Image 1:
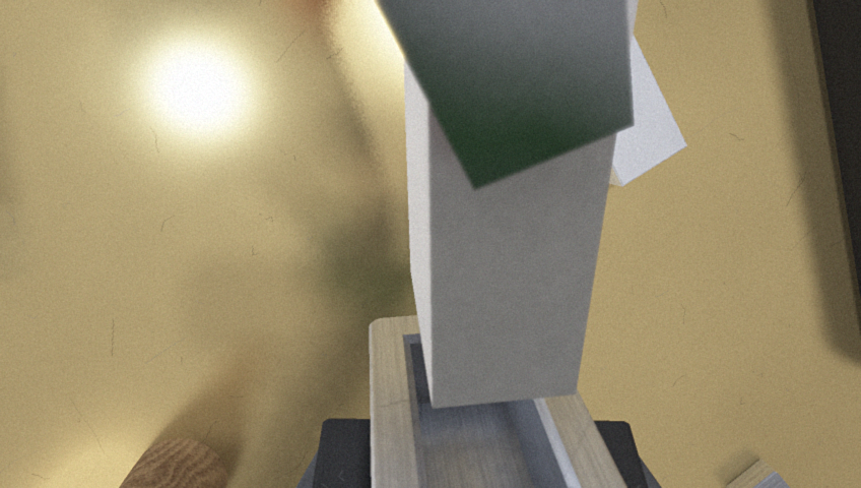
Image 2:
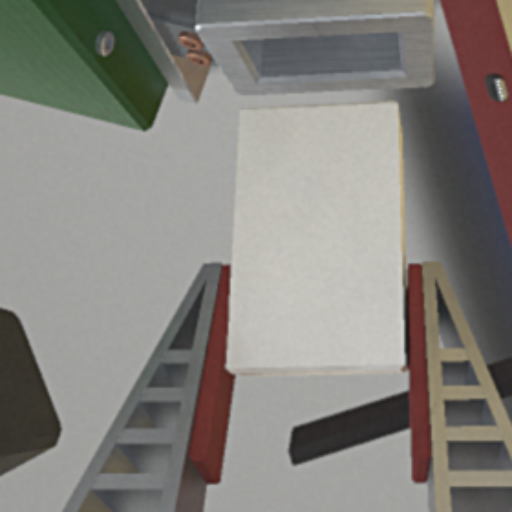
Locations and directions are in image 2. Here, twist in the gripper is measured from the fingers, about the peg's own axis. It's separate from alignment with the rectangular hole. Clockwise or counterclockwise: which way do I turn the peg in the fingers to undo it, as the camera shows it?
clockwise
